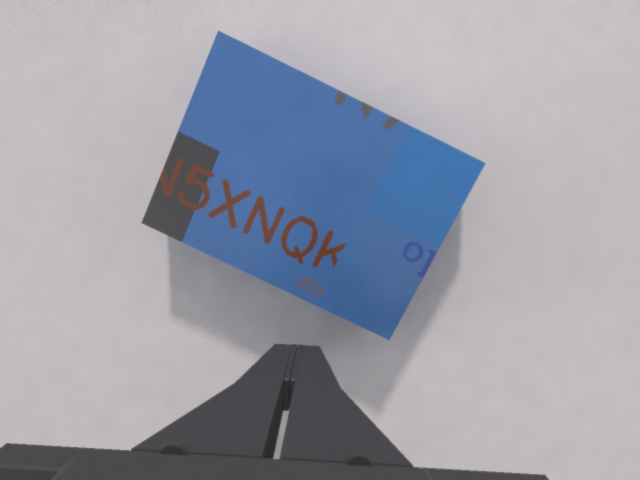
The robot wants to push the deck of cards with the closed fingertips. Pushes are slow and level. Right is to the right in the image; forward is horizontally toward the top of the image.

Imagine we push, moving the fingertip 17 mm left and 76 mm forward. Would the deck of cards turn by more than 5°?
Yes.
